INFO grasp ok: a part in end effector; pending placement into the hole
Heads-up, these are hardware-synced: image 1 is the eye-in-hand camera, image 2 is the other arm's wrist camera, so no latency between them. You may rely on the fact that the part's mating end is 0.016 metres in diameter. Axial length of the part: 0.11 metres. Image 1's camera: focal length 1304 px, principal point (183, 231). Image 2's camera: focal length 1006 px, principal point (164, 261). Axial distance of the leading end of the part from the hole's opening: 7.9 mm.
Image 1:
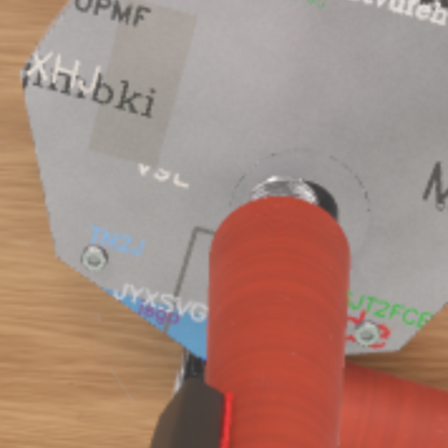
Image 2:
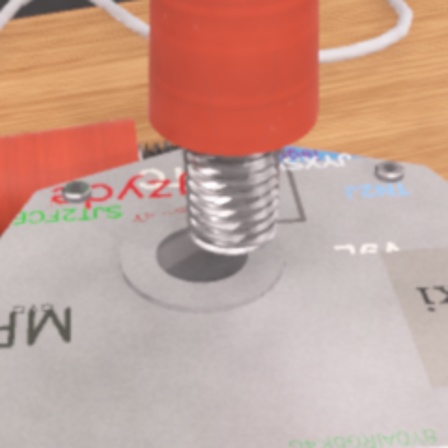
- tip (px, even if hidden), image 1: (282, 209)
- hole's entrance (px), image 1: (299, 216)
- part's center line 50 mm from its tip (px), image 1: (276, 328)
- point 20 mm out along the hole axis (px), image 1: (298, 258)
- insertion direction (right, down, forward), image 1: [0.09, -0.43, 0.90]
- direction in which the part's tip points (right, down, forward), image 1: [0.09, -0.43, 0.90]
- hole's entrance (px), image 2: (201, 253)
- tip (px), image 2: (231, 229)
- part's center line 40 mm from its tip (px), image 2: (233, 14)
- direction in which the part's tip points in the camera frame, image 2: [0.03, 0.79, 0.62]
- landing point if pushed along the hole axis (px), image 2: (231, 265)
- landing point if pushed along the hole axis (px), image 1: (282, 193)
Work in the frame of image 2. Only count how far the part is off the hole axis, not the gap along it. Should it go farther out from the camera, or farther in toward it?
Farther out from the camera, 3.5 mm.
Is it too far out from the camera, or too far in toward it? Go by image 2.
Too far in toward the camera, 3.5 mm.
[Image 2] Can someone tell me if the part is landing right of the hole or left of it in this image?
It's landing right of it.
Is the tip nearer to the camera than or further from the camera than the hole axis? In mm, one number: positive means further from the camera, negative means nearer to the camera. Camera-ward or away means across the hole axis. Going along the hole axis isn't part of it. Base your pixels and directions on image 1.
-5.2
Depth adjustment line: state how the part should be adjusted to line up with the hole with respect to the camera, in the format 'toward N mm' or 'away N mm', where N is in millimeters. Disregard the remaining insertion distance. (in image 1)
away 5.2 mm
